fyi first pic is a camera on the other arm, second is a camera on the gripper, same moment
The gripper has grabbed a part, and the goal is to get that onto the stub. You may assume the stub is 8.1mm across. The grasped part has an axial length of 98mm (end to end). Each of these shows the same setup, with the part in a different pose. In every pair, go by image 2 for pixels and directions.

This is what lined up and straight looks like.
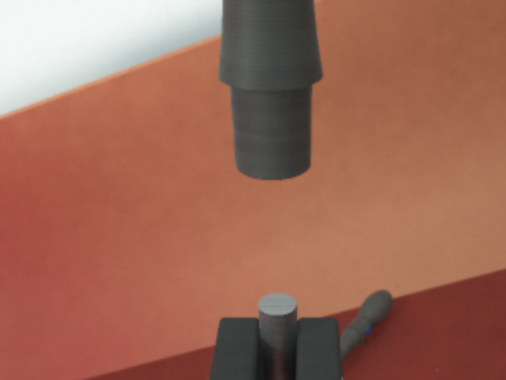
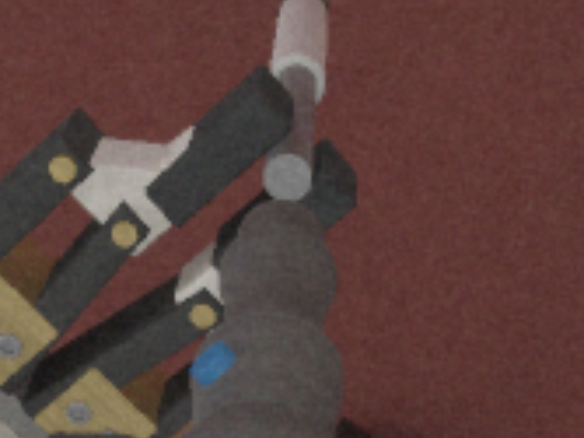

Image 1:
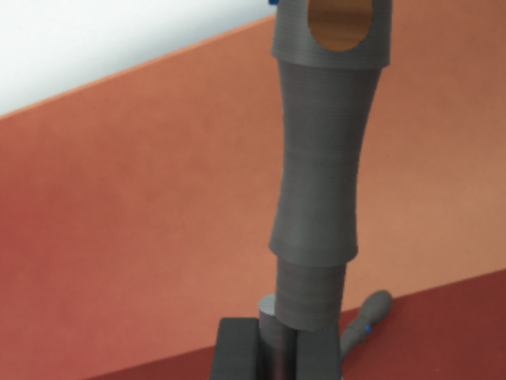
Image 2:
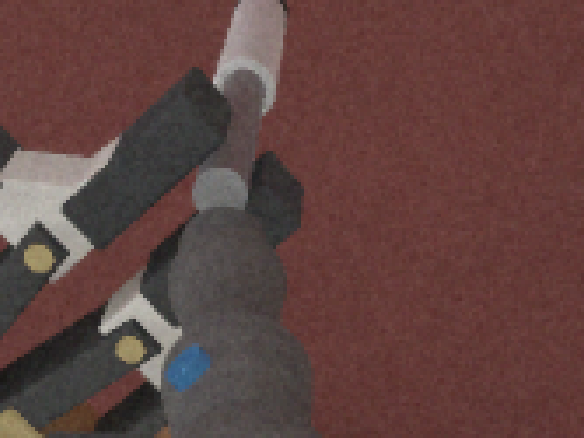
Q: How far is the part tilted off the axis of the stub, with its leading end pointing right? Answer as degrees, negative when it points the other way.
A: -5.9

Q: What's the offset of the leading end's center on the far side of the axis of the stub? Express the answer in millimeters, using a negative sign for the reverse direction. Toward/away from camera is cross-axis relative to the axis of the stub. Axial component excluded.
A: 7.6
